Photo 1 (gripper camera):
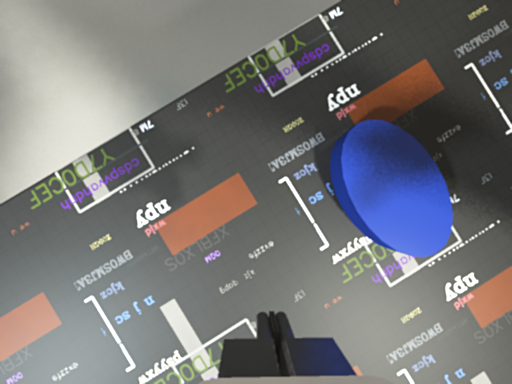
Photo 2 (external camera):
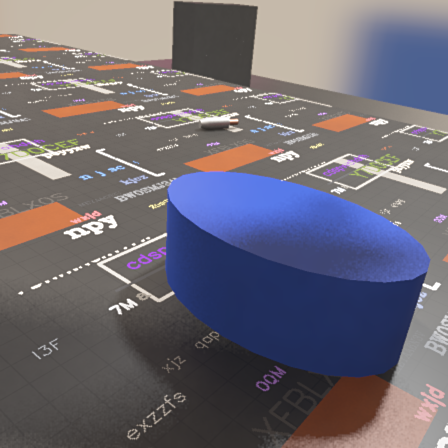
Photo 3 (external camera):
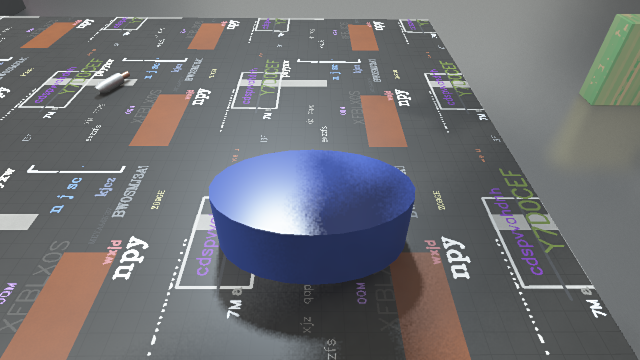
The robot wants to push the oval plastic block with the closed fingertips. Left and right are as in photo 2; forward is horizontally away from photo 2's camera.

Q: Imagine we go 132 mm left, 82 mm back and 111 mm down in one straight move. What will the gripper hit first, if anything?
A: Nothing
